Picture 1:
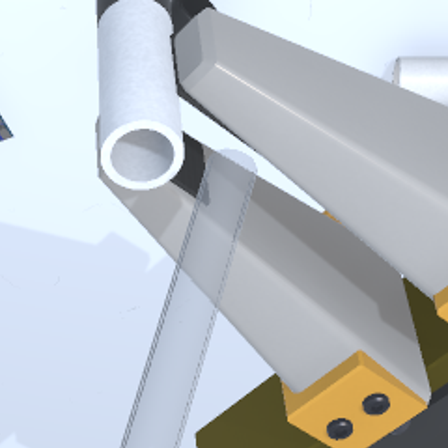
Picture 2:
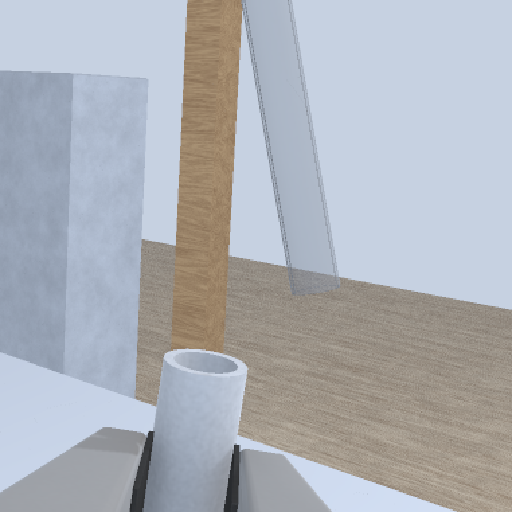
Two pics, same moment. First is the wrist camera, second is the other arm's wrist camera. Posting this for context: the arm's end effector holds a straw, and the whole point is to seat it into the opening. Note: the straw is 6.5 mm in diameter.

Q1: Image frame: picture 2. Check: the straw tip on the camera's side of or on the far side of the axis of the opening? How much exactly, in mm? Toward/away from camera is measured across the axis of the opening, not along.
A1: 3 mm to the camera's side

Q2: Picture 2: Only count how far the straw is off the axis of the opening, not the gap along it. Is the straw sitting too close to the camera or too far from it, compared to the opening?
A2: Too close
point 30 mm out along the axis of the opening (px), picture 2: [238, 145]
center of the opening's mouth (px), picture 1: [142, 155]
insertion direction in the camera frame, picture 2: [-0.15, 0.98, 0.15]
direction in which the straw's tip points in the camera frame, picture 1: [0.28, -0.85, 0.44]
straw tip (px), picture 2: [315, 289]
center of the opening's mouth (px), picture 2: [205, 362]
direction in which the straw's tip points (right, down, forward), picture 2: [0.17, 0.98, 0.04]
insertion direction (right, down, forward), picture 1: [0.00, -0.78, 0.62]

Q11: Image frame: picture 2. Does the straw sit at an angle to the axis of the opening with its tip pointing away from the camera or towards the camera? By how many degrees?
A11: 5° towards

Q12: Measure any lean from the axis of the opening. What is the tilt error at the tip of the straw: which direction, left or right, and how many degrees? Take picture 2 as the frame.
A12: Right, 19°

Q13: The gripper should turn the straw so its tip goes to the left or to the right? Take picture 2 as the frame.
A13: So the tip goes to the left.
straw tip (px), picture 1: [232, 167]
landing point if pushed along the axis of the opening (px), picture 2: [300, 384]
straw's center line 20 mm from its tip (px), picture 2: [290, 139]
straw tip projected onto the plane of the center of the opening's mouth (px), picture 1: [224, 107]
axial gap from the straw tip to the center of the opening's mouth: 13 mm
